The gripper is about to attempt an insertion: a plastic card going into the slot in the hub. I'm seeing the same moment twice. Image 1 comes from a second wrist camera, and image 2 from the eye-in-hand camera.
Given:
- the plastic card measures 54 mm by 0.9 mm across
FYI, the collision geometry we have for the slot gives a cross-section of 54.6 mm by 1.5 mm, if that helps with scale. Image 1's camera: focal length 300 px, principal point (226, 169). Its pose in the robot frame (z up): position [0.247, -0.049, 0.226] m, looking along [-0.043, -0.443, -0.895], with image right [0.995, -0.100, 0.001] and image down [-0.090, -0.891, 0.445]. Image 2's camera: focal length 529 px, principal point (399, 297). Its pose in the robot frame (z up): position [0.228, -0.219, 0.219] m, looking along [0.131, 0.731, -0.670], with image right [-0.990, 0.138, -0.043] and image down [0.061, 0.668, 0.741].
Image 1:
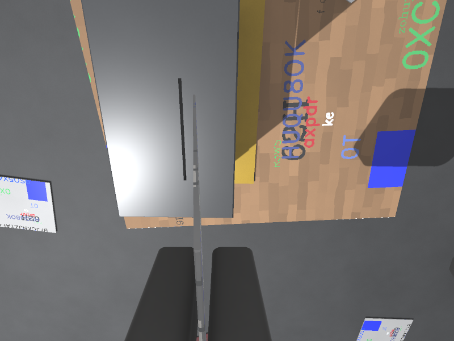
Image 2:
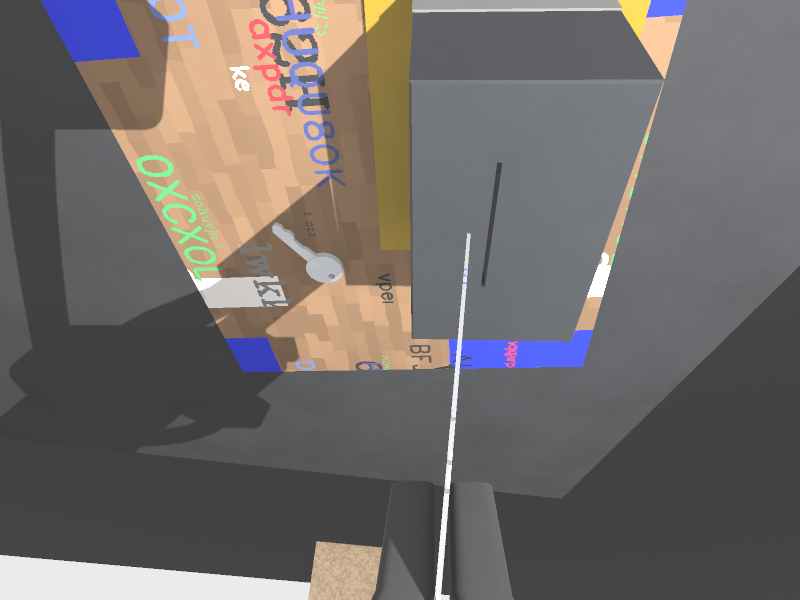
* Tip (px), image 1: (197, 160)
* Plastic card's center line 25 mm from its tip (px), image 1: (198, 190)
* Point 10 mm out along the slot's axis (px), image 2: (492, 251)
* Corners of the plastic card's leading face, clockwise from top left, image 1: (193, 98), (195, 98), (200, 211), (198, 211)
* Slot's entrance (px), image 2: (490, 231)
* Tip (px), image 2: (463, 301)
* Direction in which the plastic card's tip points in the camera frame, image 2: [0.14, -0.74, 0.66]
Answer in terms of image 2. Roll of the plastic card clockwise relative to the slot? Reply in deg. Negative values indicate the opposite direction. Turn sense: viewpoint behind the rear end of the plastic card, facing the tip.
-1
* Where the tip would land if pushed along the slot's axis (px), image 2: (460, 231)
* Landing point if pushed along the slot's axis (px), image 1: (202, 133)
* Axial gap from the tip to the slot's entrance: 32.0 mm
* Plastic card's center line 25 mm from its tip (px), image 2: (457, 370)
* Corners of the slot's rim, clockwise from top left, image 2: (496, 164), (502, 165), (485, 285), (480, 285)
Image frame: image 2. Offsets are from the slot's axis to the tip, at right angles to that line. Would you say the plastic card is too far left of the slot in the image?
Yes
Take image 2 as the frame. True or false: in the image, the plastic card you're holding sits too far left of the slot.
True
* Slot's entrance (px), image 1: (182, 133)
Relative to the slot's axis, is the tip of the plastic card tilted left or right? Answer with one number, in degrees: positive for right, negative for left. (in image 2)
+6
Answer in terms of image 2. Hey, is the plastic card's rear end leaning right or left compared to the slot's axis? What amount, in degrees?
6° left
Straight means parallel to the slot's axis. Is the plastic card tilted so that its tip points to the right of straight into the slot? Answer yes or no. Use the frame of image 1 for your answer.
no
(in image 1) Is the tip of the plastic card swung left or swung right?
It's swung left.
